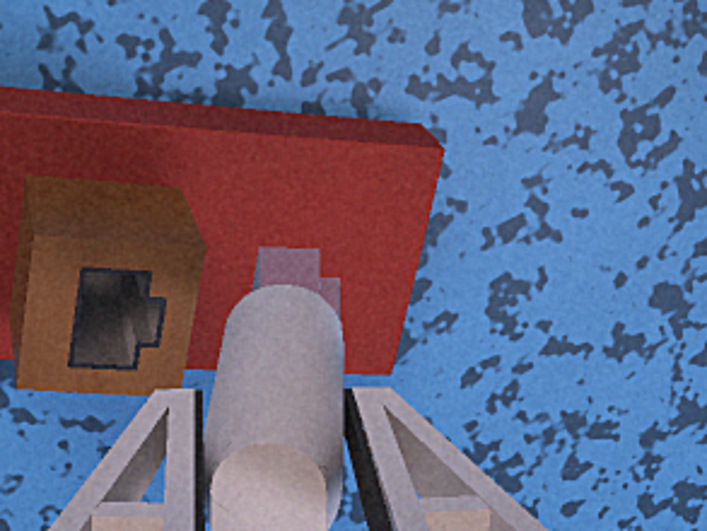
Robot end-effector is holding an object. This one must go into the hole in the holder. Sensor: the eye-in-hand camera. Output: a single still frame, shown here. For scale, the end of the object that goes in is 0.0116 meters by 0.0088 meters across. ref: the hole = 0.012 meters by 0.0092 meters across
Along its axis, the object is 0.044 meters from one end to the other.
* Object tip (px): (288, 296)
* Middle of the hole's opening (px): (109, 320)
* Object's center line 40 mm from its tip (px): (270, 485)
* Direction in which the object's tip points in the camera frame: [0.10, -0.20, 0.97]
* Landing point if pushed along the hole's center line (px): (268, 258)
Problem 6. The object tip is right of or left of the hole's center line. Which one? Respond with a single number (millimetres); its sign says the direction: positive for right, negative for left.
+20
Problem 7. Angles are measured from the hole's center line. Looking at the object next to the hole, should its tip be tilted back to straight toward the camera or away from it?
Its tip should be tilted back toward the camera.
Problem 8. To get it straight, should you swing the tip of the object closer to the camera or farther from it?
closer
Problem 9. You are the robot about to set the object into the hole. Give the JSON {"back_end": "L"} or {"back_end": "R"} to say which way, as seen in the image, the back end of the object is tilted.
{"back_end": "L"}
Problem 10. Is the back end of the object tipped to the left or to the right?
left
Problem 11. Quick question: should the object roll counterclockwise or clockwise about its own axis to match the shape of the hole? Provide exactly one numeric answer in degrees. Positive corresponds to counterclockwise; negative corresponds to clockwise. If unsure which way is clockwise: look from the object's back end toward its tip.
-9
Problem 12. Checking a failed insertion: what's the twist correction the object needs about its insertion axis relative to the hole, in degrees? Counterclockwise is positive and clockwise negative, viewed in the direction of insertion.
-9°
